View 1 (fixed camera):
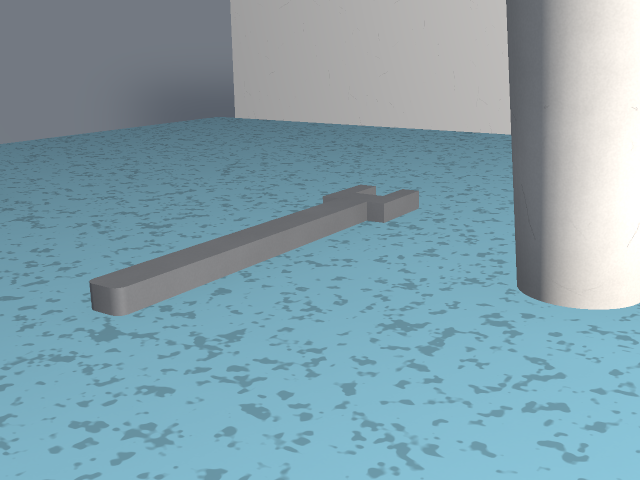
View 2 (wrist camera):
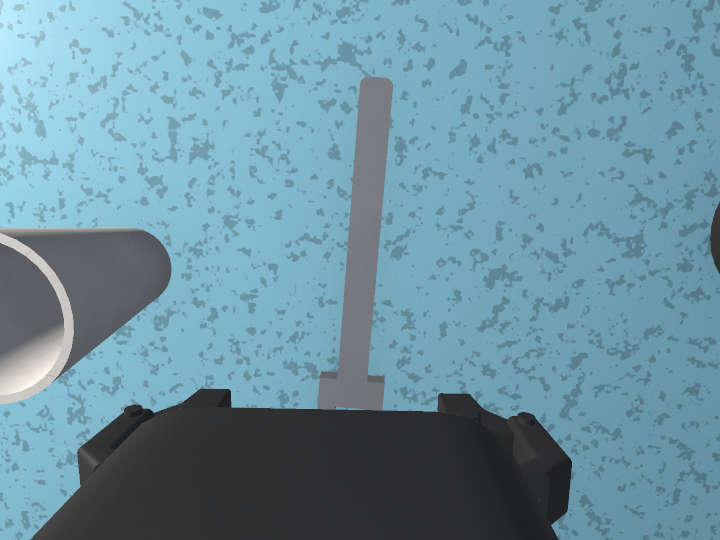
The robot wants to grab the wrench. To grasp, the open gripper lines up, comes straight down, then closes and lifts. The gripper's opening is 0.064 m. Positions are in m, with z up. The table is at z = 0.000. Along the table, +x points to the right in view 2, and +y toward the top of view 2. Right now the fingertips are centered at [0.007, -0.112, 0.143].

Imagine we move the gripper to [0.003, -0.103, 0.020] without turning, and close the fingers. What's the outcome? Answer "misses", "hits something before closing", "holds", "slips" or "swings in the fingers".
misses

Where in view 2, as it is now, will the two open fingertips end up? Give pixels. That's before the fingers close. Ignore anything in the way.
[285, 291] and [400, 293]

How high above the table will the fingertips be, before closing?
0.020 m
